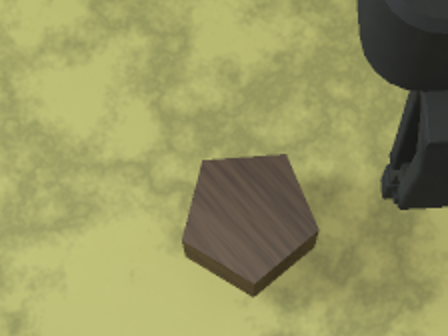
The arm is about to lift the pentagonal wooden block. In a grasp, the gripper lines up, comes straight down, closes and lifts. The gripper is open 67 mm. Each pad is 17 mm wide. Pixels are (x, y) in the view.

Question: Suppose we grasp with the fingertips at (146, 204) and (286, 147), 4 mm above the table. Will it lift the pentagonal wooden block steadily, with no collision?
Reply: No
